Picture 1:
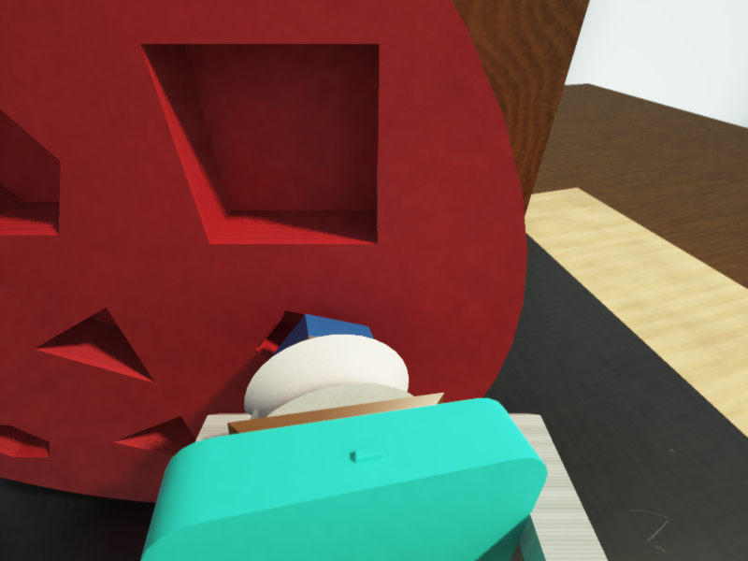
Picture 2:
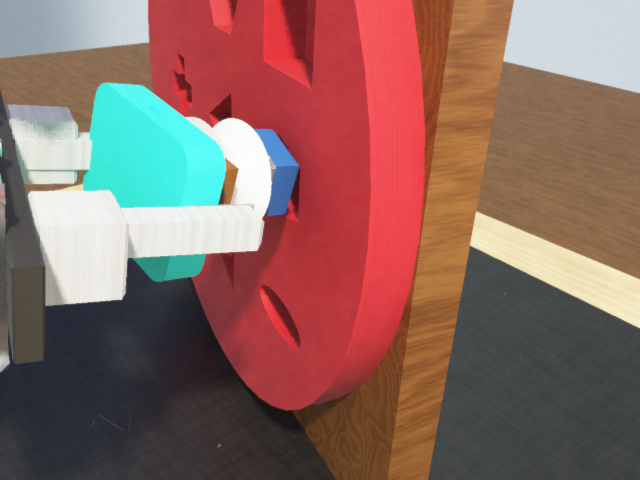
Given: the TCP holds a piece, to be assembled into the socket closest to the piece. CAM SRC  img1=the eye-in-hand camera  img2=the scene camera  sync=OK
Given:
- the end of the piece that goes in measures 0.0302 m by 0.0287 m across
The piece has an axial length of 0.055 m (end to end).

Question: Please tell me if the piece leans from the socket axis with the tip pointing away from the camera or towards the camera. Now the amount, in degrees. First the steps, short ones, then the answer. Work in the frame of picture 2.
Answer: If it were straight, the piece would be seen about 69° from end-on
It's seen about 51° from end-on
Its back end leans 69 - 51 = 18° towards the camera, so its tip points away from the camera
Final answer: 18° away
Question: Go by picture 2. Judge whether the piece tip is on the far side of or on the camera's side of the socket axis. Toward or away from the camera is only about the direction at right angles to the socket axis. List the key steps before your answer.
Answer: Picture 2: tip at x=272, y=174, socket at x=282, y=180
Picture 1: tip at x=322, y=354, socket at x=311, y=349
Let g be the gap along the axis, d the offset away from picture 2's camera, and s the offset downward in picture 2
s ≈ -2.8 mm
In picture 2 it looks 3.4 mm out along the axis: 0.93 g + 0.38 d = 3.4
In picture 1 it looks 3.4 mm across the axis (right is positive): -0.8 d + 0.6 s = 3.4
Solving: g = 6.3 mm, d = -6.4 mm
Final answer: Camera's side
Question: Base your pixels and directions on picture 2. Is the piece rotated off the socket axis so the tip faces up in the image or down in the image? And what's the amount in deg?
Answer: 4° down
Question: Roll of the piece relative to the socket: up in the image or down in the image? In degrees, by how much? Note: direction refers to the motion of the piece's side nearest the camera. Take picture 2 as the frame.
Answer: 6° down
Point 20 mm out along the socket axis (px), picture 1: x=301, y=406
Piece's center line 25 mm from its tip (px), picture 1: x=336, y=422
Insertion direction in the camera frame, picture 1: [0.00, -0.64, 0.77]
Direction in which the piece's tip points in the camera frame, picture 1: [-0.25, -0.45, 0.86]
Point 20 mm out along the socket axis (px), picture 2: x=231, y=187
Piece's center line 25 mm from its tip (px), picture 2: x=213, y=176
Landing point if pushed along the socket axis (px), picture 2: x=288, y=172
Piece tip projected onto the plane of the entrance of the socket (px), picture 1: x=324, y=338
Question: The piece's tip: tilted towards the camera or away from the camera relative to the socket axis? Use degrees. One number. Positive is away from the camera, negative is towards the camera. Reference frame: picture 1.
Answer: 14
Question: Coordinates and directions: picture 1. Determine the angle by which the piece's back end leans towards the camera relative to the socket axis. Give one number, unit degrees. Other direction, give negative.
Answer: 14
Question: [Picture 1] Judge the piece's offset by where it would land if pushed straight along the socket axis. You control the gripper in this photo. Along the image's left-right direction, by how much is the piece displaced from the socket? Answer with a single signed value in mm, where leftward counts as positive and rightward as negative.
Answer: -3.5 mm
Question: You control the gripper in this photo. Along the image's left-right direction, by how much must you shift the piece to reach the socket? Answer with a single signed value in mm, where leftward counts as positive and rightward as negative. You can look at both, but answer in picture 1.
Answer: +3.5 mm
